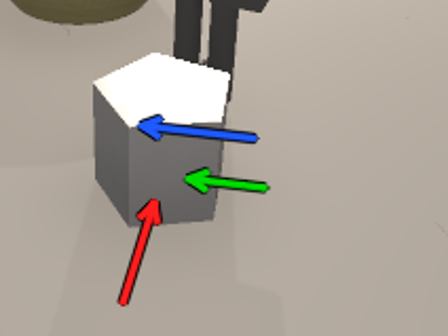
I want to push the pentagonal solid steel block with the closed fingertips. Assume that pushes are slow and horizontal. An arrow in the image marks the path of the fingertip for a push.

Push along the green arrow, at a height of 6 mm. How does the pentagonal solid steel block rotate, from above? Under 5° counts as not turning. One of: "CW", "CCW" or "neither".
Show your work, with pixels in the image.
The push goes from [264, 187] to [189, 178].
In the image, it goes mostly left.
The center of mass is at [163, 140]. Projected to the push's height, it's at [162, 175].
The push's line passes through the center of mass.
Pushing left, through the center of mass, slides it with almost no turn.
Answer: neither
